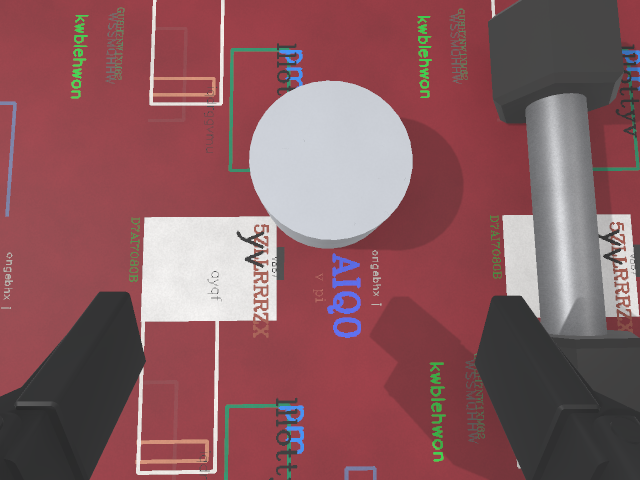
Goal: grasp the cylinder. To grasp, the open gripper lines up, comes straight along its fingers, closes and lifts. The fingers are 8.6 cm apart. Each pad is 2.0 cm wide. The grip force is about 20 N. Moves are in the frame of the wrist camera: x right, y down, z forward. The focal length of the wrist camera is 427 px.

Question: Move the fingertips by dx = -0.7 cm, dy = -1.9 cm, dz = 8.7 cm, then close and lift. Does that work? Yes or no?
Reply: No
